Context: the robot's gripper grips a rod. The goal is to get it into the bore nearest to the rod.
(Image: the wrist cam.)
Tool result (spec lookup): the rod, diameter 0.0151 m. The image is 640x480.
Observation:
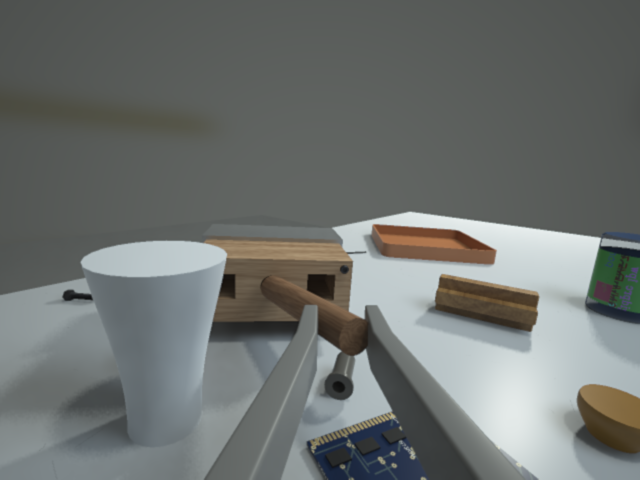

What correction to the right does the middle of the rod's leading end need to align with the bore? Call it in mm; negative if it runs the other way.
-0.2
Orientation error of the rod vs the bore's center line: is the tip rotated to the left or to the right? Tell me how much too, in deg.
Left, 21 degrees
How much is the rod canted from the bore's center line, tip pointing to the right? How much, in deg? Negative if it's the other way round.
-21
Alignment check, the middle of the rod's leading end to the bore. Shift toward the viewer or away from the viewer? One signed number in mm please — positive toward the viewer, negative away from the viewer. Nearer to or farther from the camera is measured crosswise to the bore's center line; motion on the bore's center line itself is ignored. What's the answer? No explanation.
-0.8
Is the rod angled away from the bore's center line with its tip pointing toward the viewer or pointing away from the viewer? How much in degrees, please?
Away, 7 degrees
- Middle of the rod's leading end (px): (272, 287)
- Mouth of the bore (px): (272, 287)
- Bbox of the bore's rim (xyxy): [260, 275, 284, 298]
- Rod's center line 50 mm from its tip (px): (308, 309)
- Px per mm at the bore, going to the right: 1.6
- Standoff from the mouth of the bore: 2.9 mm
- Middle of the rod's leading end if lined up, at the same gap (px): (272, 288)
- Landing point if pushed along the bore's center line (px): (272, 285)
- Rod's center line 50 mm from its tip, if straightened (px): (272, 325)
